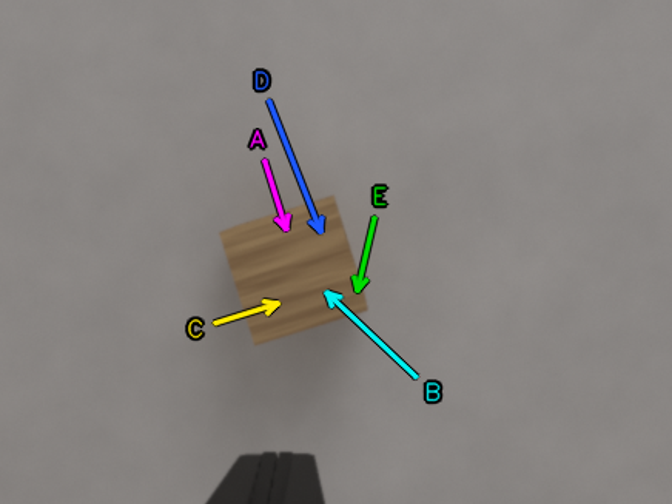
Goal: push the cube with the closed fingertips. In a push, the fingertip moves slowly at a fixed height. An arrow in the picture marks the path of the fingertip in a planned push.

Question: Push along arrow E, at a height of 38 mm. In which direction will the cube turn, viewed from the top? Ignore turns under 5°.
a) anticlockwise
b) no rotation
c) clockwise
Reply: c

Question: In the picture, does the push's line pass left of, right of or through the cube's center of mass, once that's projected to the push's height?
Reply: Right of it

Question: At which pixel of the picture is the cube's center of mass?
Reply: (297, 265)

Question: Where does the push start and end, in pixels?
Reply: From (374, 217) to (357, 290)
